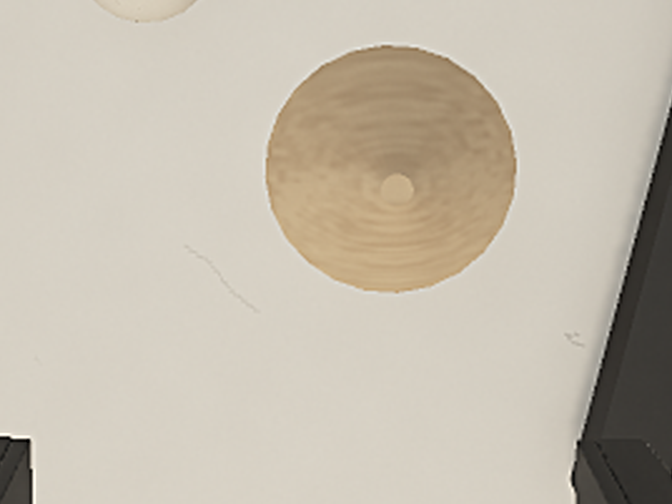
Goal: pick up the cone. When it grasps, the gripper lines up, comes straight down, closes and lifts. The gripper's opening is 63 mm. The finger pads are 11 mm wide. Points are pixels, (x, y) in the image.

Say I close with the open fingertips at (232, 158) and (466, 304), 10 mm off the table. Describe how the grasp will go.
It slips out of the fingers as they lift.
